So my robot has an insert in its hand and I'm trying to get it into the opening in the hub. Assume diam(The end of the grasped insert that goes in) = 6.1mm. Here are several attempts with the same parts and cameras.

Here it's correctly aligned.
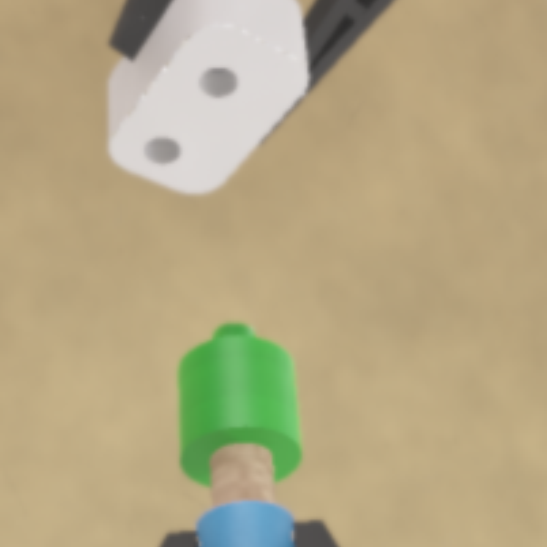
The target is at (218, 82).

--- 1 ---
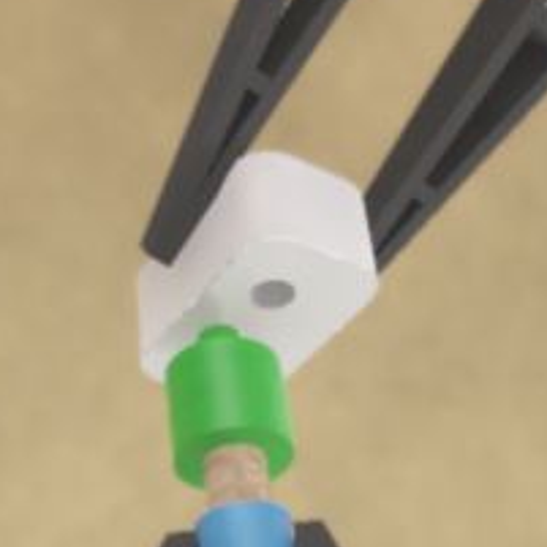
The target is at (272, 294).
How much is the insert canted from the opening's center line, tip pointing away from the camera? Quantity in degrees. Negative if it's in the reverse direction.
0.0
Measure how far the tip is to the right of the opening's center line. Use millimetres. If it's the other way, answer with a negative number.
-8.2
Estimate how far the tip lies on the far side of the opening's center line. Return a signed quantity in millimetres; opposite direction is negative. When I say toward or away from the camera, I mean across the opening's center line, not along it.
4.3
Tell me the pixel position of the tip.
(218, 336)
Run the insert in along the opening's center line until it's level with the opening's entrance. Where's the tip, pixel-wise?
(216, 319)
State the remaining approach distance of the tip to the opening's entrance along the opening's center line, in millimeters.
3.0 mm

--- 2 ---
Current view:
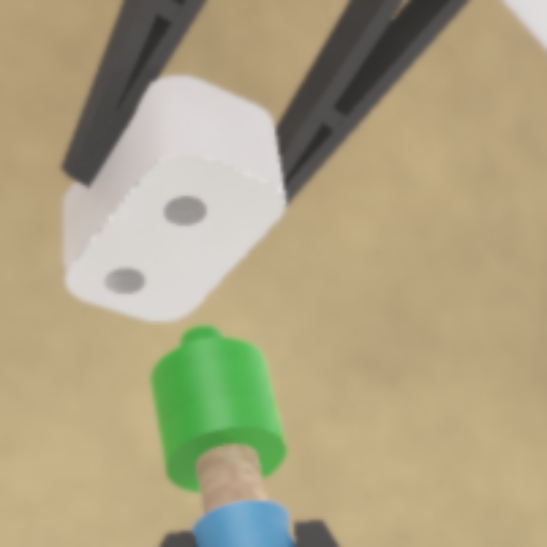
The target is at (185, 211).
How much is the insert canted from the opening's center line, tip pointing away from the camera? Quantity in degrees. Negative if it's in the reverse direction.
-0.1
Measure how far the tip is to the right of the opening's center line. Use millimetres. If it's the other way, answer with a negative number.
0.6
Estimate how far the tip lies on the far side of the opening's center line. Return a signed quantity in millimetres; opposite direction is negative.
3.2
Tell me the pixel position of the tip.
(200, 338)
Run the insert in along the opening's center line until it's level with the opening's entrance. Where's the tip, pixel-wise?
(190, 225)
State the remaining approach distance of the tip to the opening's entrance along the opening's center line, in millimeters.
21.0 mm

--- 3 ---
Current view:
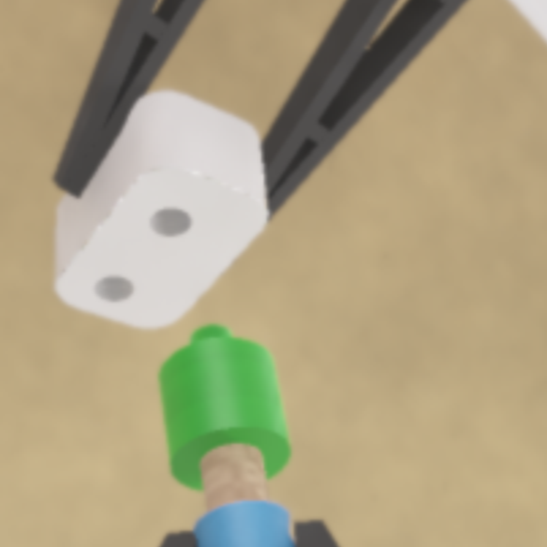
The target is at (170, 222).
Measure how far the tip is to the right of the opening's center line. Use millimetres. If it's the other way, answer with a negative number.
4.7
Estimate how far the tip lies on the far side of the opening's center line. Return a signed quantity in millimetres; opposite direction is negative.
-2.6
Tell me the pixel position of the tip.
(210, 336)
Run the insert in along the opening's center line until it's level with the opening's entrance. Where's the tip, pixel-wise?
(201, 209)
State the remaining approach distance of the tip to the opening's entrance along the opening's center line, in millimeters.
24.2 mm

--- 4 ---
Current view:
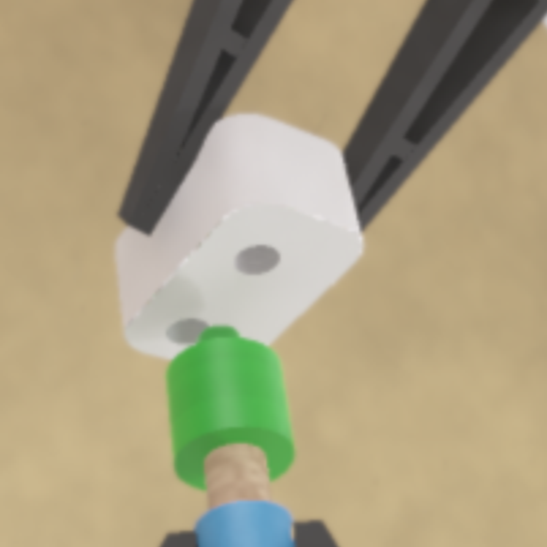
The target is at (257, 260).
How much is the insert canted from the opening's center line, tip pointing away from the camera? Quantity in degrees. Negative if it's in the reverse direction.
3.0
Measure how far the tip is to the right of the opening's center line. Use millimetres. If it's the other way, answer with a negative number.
-7.0
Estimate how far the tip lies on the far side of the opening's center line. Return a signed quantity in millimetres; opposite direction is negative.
9.2
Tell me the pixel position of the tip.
(219, 337)
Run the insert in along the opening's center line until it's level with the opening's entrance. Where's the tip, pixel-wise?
(214, 307)
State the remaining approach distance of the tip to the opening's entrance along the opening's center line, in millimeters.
5.2 mm

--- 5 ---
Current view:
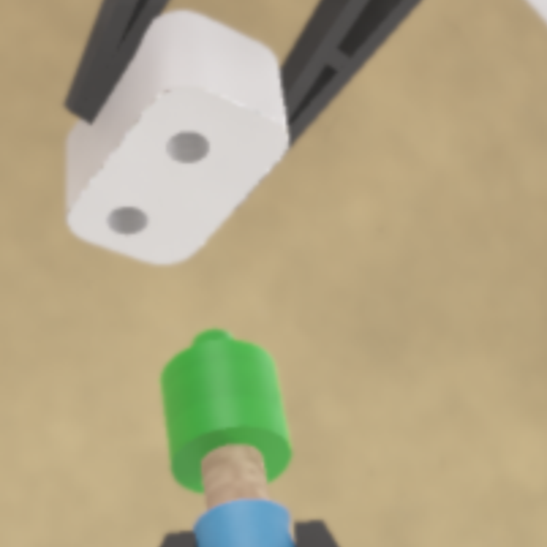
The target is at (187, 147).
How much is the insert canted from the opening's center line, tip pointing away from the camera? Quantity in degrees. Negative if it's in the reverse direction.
2.4
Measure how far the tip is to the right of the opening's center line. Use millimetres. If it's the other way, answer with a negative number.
1.1
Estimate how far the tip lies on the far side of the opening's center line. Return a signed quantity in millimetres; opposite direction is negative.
10.4
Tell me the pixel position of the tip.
(212, 341)
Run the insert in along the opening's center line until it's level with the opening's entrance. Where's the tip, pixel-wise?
(199, 195)
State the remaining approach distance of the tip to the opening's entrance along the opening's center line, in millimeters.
27.9 mm

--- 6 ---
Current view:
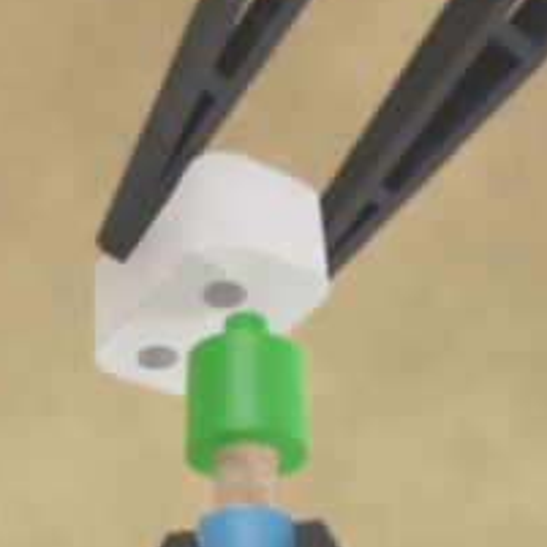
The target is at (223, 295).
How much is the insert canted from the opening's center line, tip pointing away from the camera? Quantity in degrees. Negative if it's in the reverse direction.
-3.8
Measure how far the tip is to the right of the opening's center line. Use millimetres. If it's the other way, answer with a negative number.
2.8
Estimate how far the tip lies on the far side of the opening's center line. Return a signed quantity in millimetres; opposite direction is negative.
-0.6
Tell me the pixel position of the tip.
(245, 322)
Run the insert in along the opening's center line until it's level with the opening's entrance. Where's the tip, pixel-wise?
(243, 291)
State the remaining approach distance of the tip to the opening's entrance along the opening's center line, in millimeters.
5.3 mm

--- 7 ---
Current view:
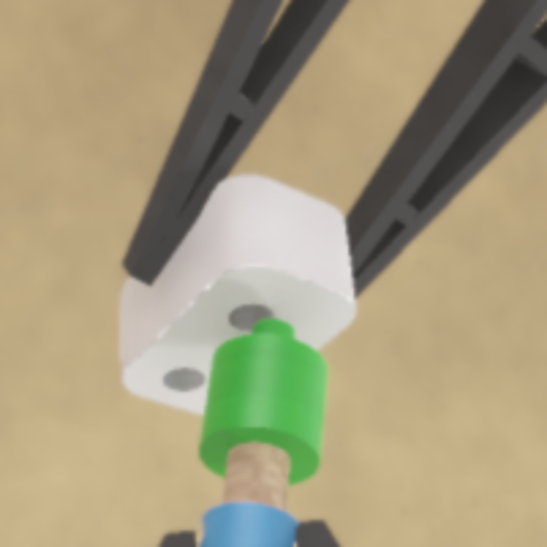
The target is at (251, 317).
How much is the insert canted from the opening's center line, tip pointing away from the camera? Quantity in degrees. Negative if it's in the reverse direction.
0.2
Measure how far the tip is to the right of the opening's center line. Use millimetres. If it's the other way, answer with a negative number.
3.1
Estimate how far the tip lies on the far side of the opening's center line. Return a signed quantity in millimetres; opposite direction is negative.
0.2
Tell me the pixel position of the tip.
(274, 330)
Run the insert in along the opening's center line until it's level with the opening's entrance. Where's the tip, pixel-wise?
(273, 316)
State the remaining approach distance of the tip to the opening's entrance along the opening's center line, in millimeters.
2.4 mm
